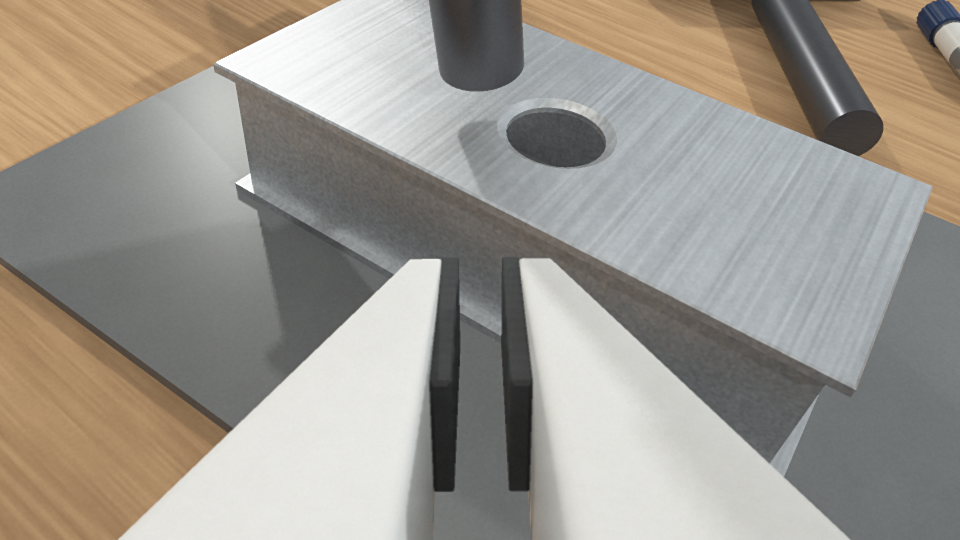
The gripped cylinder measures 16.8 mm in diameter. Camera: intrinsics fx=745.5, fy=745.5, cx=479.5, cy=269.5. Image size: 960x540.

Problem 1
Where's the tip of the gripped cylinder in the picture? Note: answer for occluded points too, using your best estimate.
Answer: (481, 65)

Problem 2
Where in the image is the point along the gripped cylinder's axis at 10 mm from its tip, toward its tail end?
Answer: (477, 19)

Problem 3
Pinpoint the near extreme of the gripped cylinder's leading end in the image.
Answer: (476, 91)

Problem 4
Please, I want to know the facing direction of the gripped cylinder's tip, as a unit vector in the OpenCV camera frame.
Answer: [0.08, 0.64, 0.77]

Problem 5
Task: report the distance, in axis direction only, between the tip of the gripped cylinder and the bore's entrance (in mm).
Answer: 9 mm

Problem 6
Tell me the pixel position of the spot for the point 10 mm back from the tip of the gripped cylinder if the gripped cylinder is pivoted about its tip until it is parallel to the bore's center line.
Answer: (486, 17)

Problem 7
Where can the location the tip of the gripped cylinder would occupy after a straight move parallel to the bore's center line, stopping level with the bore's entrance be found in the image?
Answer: (477, 103)

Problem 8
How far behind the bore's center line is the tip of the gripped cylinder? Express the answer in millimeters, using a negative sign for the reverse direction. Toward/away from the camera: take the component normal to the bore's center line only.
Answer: 6

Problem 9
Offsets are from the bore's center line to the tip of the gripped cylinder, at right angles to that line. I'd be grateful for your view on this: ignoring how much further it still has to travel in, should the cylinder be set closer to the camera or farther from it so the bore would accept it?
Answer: closer

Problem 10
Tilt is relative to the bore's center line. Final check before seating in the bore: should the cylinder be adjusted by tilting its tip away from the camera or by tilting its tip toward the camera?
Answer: It should be adjusted by tilting its tip 6° toward the camera.

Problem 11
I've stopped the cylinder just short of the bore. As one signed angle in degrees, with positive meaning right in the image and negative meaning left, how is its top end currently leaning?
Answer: -9°

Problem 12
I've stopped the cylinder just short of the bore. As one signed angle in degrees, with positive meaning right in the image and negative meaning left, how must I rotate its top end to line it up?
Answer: 9°
